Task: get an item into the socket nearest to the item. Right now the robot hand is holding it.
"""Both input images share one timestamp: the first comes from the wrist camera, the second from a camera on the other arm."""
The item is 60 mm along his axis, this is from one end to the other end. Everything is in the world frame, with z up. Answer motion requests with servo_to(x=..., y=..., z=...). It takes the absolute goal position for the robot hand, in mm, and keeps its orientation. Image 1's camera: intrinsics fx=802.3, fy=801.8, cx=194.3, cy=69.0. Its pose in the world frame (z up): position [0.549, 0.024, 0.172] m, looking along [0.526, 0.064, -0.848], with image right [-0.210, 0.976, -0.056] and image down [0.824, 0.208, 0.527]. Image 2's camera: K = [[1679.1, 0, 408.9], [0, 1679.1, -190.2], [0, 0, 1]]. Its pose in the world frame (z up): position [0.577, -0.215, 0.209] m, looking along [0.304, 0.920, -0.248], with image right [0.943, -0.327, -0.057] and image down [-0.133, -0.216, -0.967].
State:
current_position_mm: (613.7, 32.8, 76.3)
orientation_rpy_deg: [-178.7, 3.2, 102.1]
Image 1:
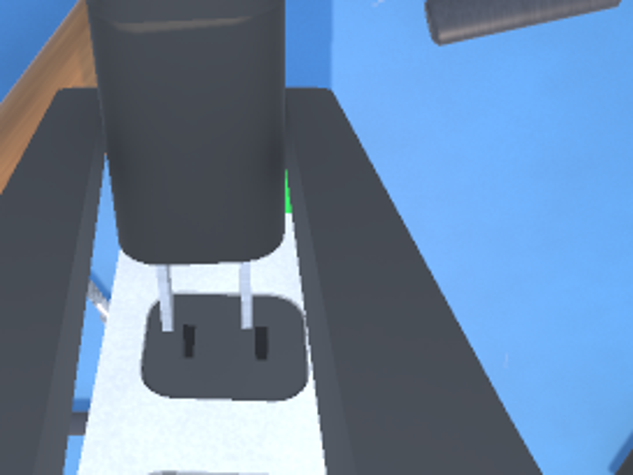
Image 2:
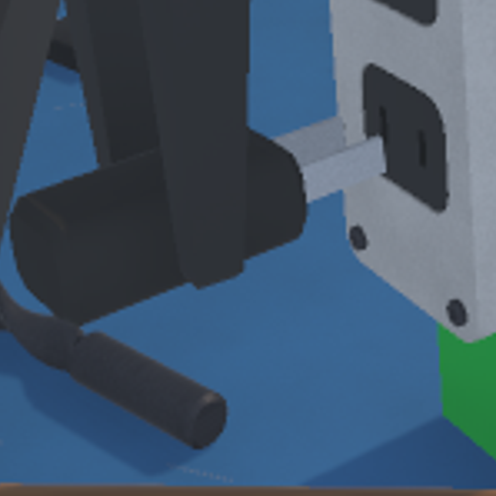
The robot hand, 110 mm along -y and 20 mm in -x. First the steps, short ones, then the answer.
Now at (613.7, 32.8, 76.3)
Move by (-20.0, -110.0, 0.0)
x: 613.7 - 20.0 = 593.7
y: 32.8 - 110.0 = -77.2
z: 76.3 + 0.0 = 76.3
So: servo_to(x=593.7, y=-77.2, z=76.3)
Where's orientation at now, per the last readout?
[-178.7, 3.2, 102.1]
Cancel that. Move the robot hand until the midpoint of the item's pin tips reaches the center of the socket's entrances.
servo_to(x=622.5, y=37.7, z=73.4)
